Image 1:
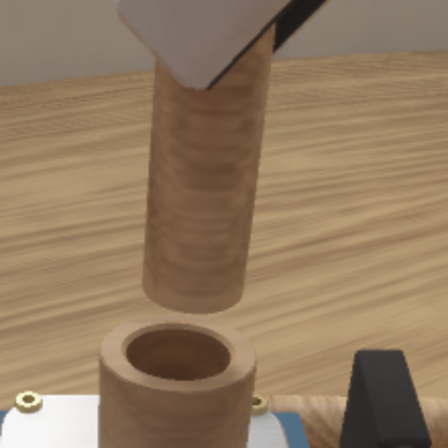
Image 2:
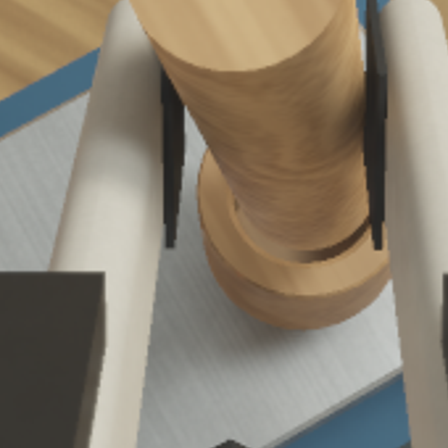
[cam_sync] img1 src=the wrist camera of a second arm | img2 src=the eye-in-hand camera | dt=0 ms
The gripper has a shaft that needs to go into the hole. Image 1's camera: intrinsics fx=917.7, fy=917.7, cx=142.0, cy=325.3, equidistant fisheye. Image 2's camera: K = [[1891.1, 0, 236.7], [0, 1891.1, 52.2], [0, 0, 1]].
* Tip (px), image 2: (306,179)
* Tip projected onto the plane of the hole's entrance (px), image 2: (304,204)
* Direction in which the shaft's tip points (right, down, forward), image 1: [-0.05, 0.83, 0.56]

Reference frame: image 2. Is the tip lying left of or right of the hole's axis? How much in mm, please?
0 mm
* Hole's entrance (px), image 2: (305,190)
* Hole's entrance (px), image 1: (178,350)
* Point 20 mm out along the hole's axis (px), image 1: (185,248)

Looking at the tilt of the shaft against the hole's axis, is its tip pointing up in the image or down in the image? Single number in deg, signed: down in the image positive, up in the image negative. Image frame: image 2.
-3.3

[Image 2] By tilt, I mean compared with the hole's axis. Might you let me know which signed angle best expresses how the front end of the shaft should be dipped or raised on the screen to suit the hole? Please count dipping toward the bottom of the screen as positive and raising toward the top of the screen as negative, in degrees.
+3.3°
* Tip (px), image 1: (192,286)
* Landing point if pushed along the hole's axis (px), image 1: (187,353)

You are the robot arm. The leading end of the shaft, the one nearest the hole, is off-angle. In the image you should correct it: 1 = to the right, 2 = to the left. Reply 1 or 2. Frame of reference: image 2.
2

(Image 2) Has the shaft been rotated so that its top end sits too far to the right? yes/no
no
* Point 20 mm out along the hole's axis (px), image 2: (307,151)
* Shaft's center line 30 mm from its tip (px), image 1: (207,123)
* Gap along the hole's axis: 13 mm
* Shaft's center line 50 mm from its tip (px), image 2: (276,86)

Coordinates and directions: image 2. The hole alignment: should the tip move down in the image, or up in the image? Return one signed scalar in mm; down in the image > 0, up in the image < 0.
-2

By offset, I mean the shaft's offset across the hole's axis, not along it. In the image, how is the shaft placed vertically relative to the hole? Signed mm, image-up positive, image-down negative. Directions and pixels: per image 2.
-2 mm

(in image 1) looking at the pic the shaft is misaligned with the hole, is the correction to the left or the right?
to the left

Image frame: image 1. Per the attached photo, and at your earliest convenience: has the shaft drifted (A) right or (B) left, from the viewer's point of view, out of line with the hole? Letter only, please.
A
